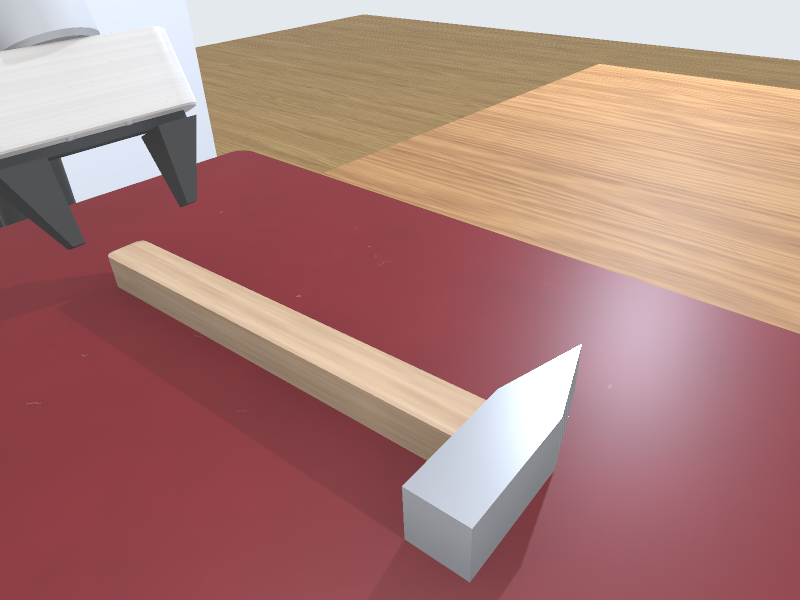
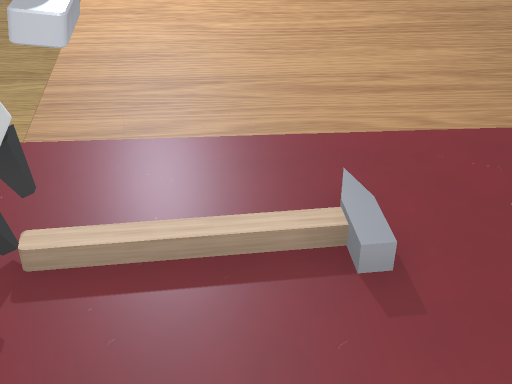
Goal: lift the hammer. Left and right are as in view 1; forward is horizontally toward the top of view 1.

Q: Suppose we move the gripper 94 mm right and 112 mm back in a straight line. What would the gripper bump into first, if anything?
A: Nothing
